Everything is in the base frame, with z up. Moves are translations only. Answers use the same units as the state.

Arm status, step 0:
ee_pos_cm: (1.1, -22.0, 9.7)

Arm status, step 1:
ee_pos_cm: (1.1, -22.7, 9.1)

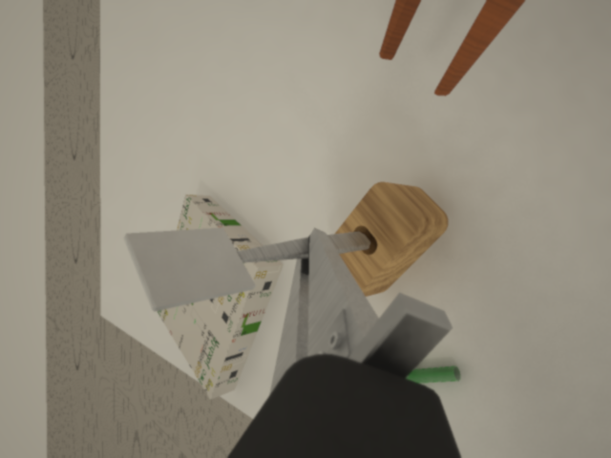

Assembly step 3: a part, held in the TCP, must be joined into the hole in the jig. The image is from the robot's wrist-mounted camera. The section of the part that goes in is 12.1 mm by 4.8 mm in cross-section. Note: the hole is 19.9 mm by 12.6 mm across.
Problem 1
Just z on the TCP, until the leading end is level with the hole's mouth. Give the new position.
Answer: (1.1, -22.7, 8.5)
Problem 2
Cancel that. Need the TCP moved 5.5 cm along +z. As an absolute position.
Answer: (1.1, -22.7, 14.6)
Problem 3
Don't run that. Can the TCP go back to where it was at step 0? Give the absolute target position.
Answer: (1.1, -22.0, 9.7)
